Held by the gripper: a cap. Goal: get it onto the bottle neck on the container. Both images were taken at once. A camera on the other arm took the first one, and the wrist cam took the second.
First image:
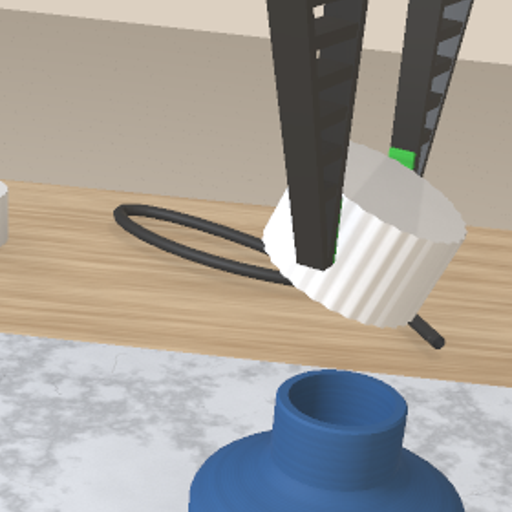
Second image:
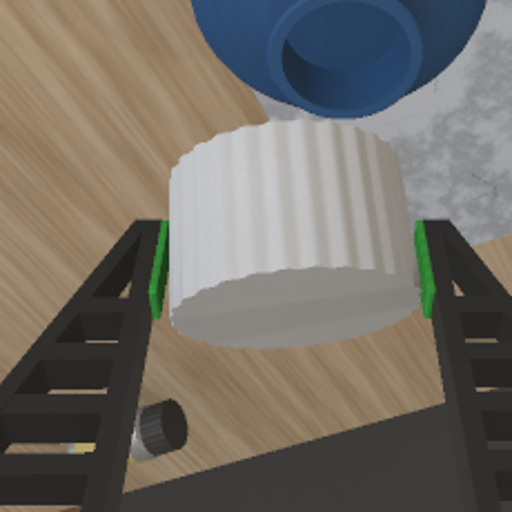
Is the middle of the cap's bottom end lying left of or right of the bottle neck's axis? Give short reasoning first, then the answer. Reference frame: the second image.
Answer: Leading end at [285, 179], bottle neck at [346, 58]
Gap along the axis ≈ 40.6 mm
Pushed straight on, it lands at [287, 58]
Its miss has a component of 58.7 px left
Scale that way ≈ 4.47 px/mm
Offset = 58.7 / 4.47 = 13.1 mm
=> left

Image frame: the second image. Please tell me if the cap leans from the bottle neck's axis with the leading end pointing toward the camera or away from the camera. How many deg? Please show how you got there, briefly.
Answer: Leading end at [285, 179]
20 mm back along its center line: [295, 285]
If it were straight, that would be at [284, 261]
The difference has a component of 30.4 px away from the camera
At about 4.11 px/mm, that's 30.4 / 4.11 = 7.4 mm
Its back end leans asin(7.4 / 20) = 22° that way, so its leading end points toward the camera
=> toward, 22 degrees

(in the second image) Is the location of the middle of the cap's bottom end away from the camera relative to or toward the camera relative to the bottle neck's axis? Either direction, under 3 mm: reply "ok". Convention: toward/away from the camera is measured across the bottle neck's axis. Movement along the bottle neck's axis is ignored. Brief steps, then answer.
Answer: The second image: leading end at [285, 179], bottle neck at [346, 58]
The first image: leading end at [339, 272], bottle neck at [342, 398]
Let g be the gap along the axis, d the offset away from the second image's camera, and s the offset to the right in the second image
s ≈ -13.1 mm
In the second image it looks 20.8 mm out along the axis: 0.54 g + 0.84 d + 0.06 s = 20.8
In the first image it looks 30.2 mm out along the axis: 0.88 g - 0.14 d + 0.44 s = 30.2
Solving: g = 40.8 mm, d = -0.5 mm
=> ok

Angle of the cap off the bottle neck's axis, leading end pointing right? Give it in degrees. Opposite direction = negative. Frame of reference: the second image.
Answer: -4
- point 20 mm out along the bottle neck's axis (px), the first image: [351, 331]
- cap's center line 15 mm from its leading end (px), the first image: [369, 222]
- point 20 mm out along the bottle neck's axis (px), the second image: [351, 111]
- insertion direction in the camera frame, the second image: [-0.02, -0.60, 0.80]
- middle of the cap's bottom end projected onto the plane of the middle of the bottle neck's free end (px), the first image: [321, 418]
